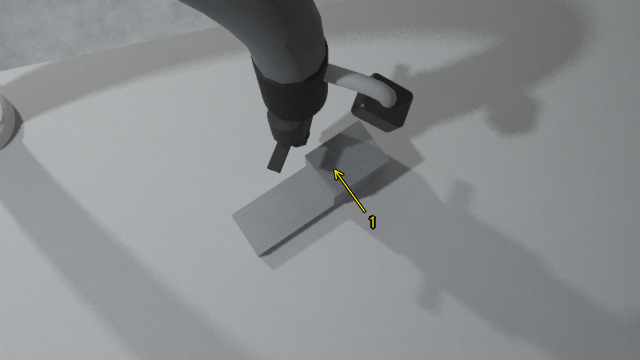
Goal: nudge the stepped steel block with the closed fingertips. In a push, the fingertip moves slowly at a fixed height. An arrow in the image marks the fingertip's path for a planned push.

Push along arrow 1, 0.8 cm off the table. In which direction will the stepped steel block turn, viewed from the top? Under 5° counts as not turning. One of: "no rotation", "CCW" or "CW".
CCW
